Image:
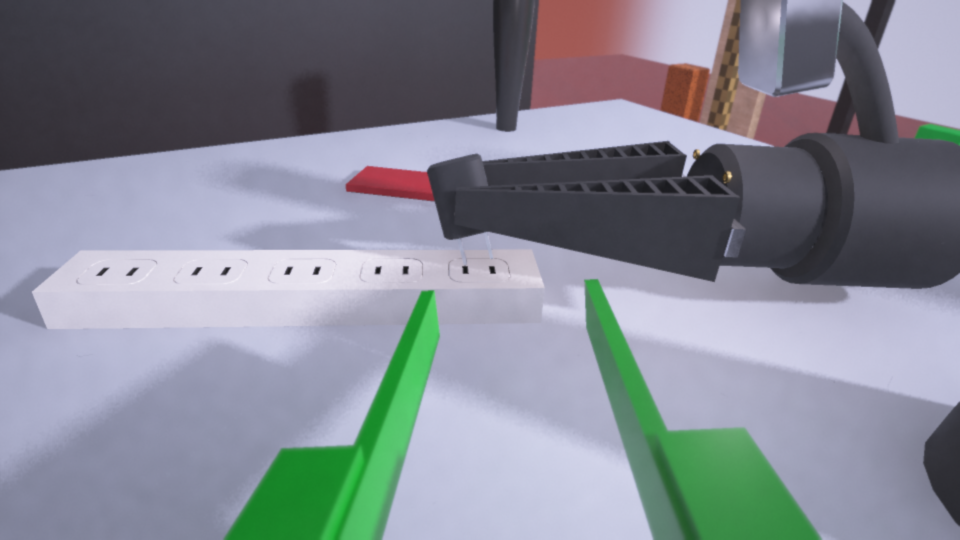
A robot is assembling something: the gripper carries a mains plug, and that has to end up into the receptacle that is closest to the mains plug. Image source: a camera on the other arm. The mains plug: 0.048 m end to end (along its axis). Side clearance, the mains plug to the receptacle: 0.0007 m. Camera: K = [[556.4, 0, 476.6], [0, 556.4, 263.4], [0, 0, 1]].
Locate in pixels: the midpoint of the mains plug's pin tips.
(478, 260)
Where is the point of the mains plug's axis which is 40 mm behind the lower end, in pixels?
(458, 178)
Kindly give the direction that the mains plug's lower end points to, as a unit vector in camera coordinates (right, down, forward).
[0.24, 0.94, 0.26]
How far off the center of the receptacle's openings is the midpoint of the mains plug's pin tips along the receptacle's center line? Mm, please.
2.6 mm
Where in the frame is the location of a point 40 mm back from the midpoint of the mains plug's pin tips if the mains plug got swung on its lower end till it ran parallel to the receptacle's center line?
(481, 181)
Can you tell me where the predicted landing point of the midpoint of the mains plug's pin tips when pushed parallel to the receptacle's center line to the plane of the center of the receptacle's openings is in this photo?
(478, 265)
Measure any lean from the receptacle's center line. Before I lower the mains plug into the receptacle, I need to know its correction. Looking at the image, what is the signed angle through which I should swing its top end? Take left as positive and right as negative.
-16°
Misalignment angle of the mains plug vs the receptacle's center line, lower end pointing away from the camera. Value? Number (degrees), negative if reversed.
-14
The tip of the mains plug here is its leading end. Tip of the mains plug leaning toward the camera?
Yes
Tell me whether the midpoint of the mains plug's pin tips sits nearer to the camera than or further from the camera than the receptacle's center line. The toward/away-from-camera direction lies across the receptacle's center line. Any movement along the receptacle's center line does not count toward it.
further
